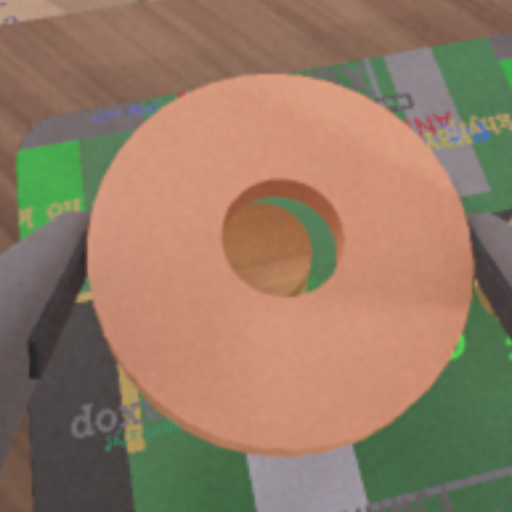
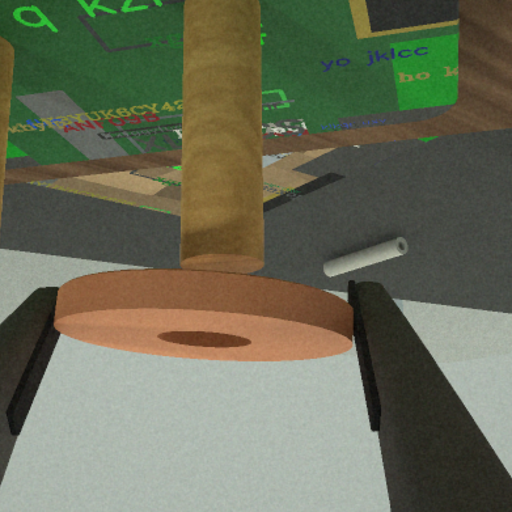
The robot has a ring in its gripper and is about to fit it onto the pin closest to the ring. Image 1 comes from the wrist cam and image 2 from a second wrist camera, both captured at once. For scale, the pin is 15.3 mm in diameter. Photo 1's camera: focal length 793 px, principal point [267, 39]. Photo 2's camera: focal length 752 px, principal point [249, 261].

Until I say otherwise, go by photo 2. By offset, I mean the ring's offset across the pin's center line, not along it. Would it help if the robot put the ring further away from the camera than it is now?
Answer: Yes
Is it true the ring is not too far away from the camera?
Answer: Yes
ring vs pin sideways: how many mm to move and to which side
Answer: 2.7 mm, right
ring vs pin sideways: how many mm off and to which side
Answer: 2.7 mm, left
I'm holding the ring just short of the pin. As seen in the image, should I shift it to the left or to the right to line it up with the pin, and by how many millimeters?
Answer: To the right, 2.7 mm
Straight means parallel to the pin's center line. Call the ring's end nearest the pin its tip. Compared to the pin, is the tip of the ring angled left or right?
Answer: Right.
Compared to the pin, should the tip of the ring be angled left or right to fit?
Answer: Left.
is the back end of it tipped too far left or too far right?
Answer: left
